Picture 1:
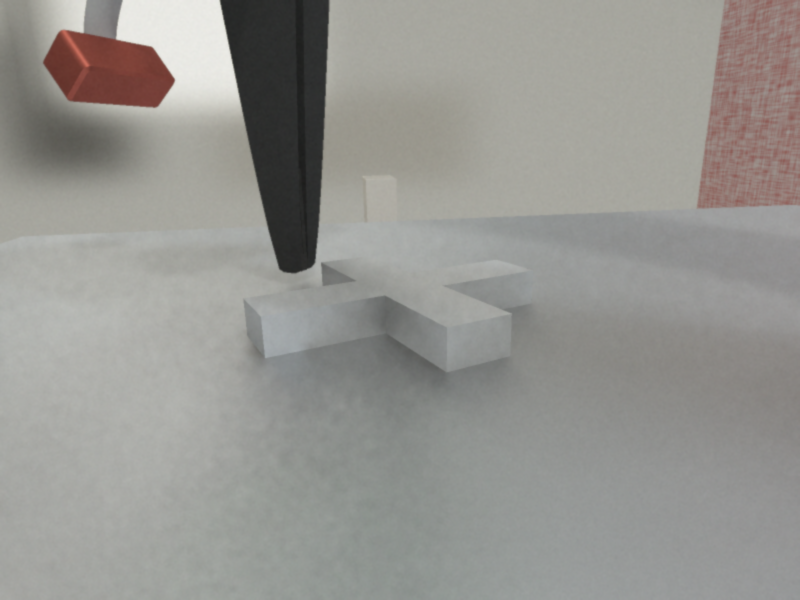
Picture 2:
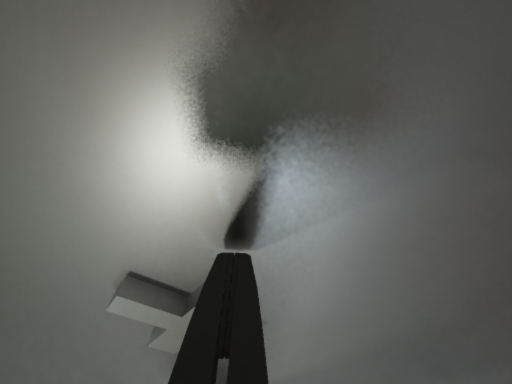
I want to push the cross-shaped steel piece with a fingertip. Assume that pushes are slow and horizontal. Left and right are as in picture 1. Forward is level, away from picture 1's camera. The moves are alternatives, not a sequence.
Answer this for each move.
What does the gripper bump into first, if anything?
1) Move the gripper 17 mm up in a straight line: Nothing
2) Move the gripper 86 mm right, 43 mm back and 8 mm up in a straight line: The cross-shaped steel piece
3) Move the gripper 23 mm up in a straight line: Nothing
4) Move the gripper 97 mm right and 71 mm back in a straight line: The cross-shaped steel piece
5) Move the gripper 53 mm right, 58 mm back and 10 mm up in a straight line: The cross-shaped steel piece
